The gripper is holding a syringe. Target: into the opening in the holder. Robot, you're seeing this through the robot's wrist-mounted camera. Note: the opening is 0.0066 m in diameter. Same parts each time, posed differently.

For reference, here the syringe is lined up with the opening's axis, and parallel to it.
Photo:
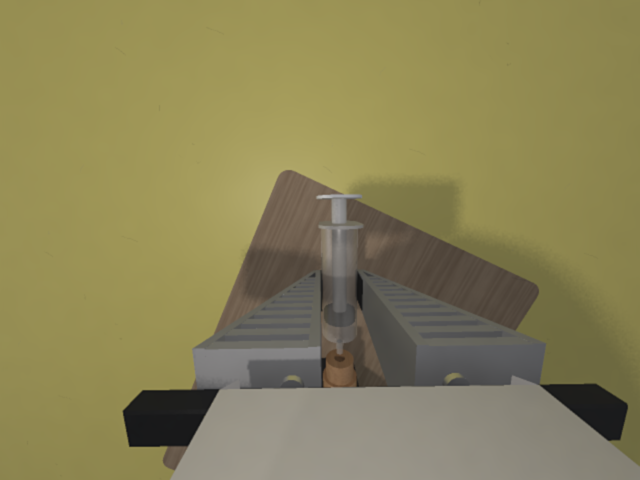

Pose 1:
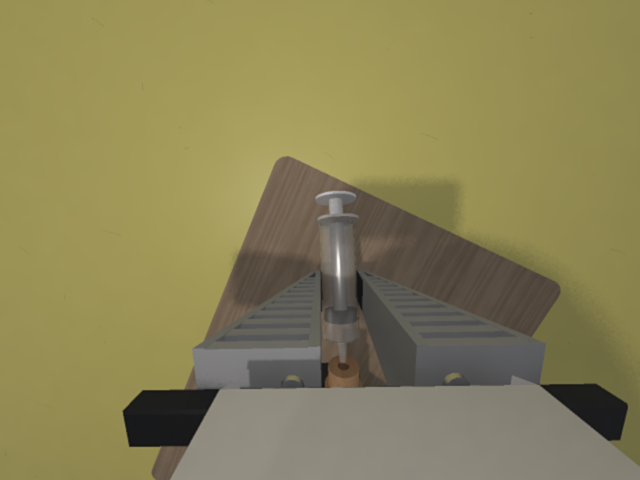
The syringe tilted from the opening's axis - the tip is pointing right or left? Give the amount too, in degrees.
Right, 3°

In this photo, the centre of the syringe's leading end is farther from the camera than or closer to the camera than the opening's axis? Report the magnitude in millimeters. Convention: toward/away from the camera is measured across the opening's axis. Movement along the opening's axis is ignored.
Farther, 3 mm

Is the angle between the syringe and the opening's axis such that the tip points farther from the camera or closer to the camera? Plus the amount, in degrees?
Closer, 15°
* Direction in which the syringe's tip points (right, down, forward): [0.03, 0.99, -0.11]

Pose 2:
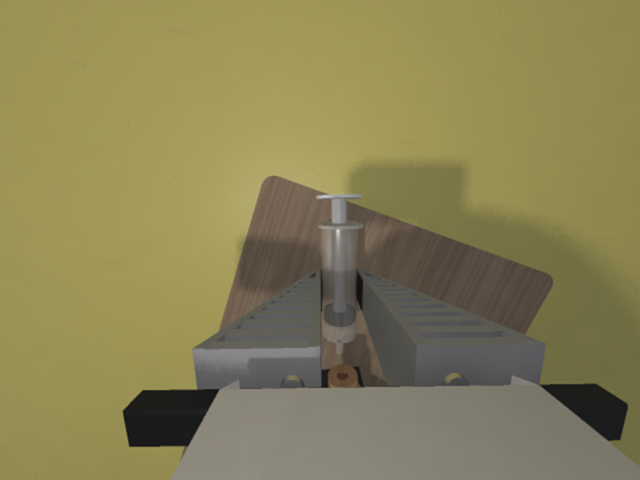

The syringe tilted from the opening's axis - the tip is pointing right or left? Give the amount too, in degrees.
Left, 5°

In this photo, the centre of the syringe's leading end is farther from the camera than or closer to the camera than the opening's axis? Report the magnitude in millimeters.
Farther, 10 mm

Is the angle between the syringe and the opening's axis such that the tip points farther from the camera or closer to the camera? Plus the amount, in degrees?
Closer, 1°
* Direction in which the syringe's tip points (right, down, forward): [0.02, 0.99, 0.15]

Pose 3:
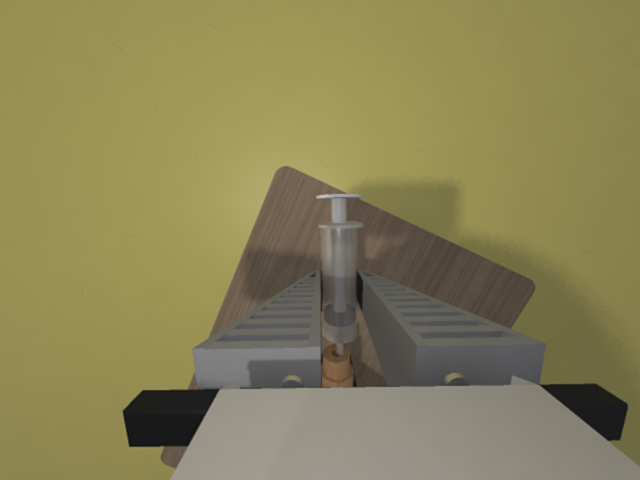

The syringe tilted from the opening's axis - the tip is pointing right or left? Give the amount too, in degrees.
0°

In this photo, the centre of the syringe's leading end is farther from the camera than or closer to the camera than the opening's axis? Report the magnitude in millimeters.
Closer, 1 mm

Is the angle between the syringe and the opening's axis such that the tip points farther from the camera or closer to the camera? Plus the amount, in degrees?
Closer, 1°
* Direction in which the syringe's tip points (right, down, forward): [0.02, 0.99, 0.14]

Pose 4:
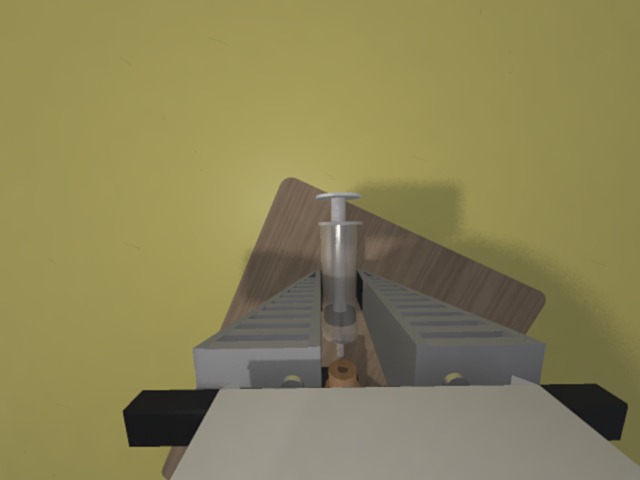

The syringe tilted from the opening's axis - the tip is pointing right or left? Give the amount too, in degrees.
0°

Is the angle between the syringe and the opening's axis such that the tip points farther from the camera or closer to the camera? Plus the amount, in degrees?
Closer, 3°
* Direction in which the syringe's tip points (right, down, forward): [0.02, 1.00, 0.08]

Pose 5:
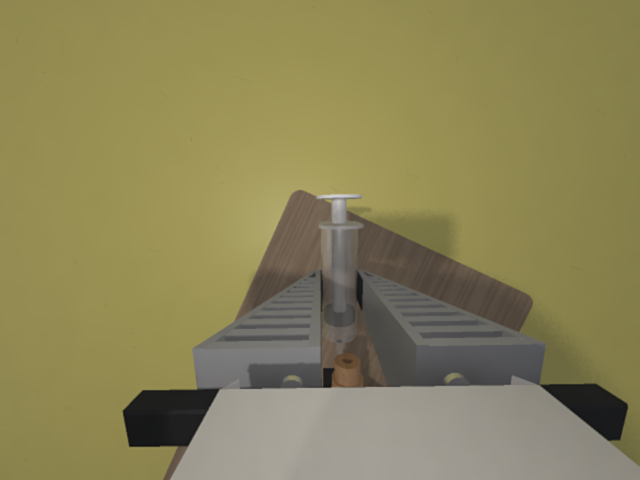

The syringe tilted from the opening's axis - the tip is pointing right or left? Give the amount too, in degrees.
0°

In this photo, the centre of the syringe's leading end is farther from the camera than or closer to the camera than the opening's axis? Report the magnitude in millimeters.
Closer, 9 mm

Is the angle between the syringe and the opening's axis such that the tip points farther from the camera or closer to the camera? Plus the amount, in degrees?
Farther, 6°
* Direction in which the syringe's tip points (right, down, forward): [0.02, 0.99, 0.15]

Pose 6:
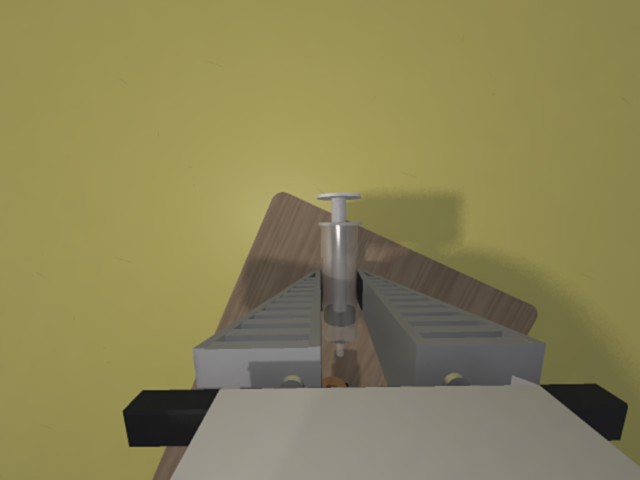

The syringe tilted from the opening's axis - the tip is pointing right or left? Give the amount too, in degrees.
0°

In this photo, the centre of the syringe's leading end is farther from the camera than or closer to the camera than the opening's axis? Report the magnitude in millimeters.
Farther, 4 mm

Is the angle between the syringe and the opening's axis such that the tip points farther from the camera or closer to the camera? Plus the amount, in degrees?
0°
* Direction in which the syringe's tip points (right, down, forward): [0.02, 1.00, 0.09]

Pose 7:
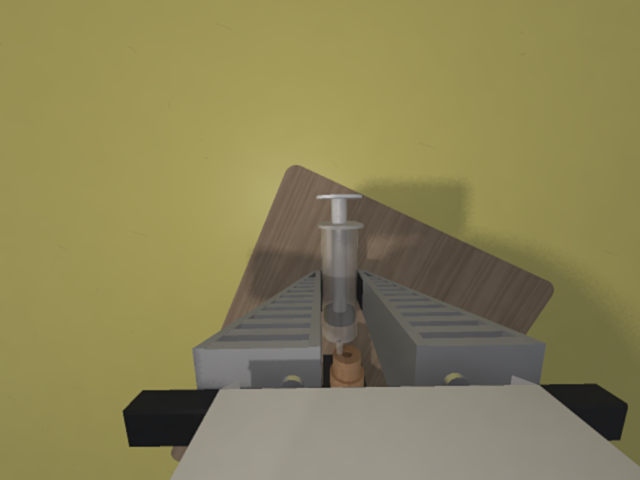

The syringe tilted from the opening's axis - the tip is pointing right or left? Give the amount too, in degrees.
0°

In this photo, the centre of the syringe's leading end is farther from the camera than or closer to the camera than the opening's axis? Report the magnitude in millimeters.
0 mm

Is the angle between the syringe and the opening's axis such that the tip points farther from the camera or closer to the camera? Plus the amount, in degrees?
0°
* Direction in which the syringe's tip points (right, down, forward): [0.02, 0.99, 0.15]
